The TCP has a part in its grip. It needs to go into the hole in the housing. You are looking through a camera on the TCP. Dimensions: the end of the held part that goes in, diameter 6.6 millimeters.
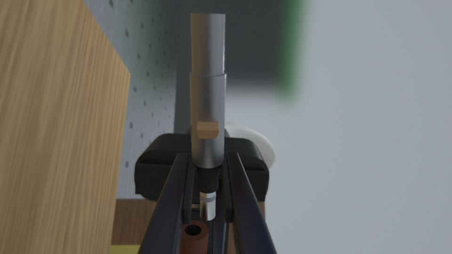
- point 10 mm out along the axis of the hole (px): [194, 209]
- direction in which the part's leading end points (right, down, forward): [-0.03, 0.92, 0.39]
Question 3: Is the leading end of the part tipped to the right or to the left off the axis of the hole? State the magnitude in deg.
3° right
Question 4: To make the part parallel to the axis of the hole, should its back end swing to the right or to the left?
right
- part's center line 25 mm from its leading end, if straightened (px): [211, 162]
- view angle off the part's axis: 49°
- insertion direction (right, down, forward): [-0.08, 0.95, 0.29]
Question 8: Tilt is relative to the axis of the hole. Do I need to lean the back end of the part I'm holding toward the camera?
No.
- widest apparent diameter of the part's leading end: 15 px
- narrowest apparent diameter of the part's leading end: 11 px
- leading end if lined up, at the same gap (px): [193, 220]
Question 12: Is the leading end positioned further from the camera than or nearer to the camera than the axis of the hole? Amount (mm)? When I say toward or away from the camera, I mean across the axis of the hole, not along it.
4.0 mm further
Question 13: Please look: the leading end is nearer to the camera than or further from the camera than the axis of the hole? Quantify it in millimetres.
4.0 mm further
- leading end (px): [207, 215]
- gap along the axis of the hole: 4.6 mm
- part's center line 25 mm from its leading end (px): [207, 165]
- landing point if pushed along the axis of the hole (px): [207, 224]
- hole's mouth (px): [193, 230]
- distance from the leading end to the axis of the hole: 7.1 mm
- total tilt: 7°
